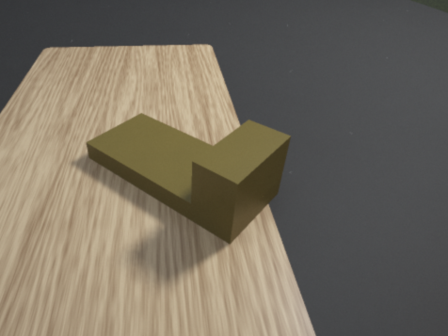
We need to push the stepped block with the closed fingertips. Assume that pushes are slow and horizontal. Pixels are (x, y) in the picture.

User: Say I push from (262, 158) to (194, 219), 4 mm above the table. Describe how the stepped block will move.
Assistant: It slides, and turns clockwise by about 50° (seen from above).
